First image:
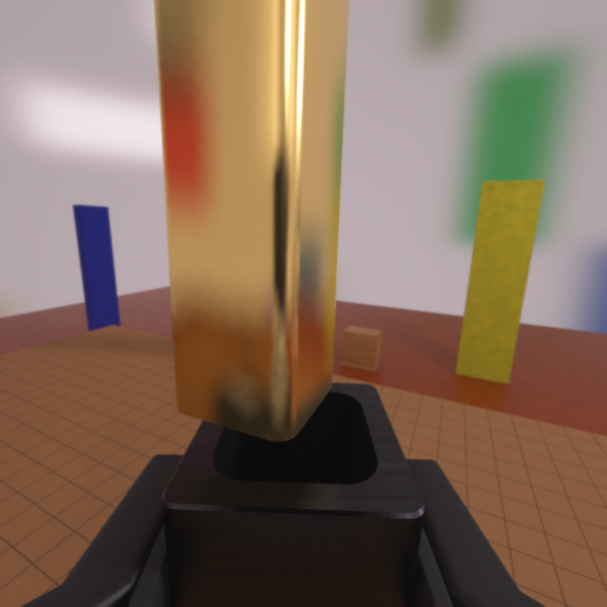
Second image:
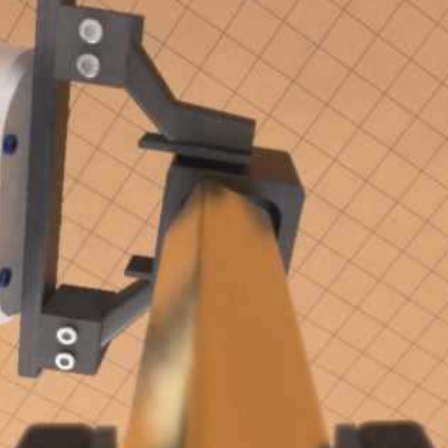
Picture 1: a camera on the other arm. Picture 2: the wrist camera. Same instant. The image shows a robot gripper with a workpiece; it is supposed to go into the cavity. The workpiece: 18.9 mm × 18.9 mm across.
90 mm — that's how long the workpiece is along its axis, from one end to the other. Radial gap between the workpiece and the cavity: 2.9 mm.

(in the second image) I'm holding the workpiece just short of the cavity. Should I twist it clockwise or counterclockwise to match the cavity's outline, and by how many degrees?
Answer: Counterclockwise, 22 degrees.

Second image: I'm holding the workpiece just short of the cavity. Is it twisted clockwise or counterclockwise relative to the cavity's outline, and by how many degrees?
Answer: Clockwise, 22 degrees.

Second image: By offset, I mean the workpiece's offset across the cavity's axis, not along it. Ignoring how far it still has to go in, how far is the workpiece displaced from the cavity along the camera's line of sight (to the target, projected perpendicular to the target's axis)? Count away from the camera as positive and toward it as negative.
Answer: -6 mm

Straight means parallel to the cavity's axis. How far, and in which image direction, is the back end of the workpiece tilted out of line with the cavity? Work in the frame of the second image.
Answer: 2° to the right

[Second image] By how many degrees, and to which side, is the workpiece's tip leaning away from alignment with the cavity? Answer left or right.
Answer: 2 degrees, left

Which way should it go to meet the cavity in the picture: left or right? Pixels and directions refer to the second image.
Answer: Right

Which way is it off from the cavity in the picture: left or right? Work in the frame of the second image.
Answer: Left
